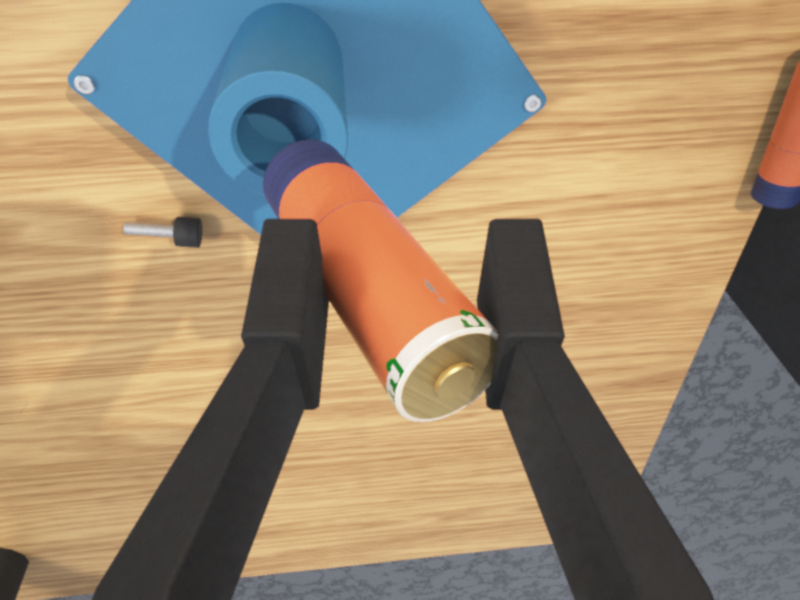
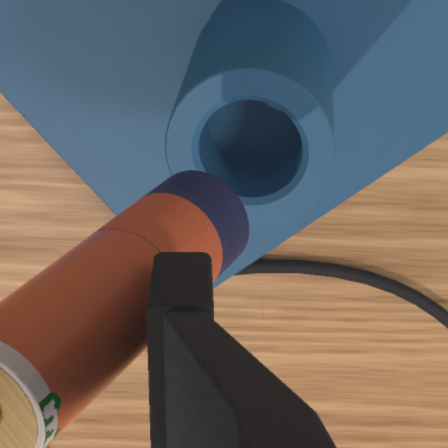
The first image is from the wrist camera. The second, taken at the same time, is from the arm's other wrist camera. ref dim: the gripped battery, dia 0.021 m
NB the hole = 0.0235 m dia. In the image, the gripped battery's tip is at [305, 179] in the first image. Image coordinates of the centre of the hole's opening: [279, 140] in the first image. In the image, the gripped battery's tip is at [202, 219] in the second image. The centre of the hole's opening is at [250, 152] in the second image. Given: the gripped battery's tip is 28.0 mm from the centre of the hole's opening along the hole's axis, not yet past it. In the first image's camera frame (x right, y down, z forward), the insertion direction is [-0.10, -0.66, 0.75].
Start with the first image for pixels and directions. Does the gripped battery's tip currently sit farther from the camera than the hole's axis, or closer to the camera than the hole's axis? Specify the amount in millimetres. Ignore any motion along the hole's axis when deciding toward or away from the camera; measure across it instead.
5 mm closer
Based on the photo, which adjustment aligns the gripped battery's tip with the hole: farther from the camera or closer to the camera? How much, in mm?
5 mm farther
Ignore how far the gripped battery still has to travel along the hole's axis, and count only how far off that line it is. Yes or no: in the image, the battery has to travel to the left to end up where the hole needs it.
Yes
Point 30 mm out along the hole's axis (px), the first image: [272, 197]
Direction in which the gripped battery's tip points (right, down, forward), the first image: [-0.46, -0.59, 0.66]
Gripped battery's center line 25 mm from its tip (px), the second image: [139, 272]
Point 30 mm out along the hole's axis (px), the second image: [242, 210]
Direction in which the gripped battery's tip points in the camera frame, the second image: [0.34, -0.47, 0.82]
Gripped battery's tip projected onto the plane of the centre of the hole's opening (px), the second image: [214, 164]
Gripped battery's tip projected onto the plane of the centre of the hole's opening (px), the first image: [307, 127]
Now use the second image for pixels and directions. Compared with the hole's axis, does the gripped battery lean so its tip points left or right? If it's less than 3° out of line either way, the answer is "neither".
Right
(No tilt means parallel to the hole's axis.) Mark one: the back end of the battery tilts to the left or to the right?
left
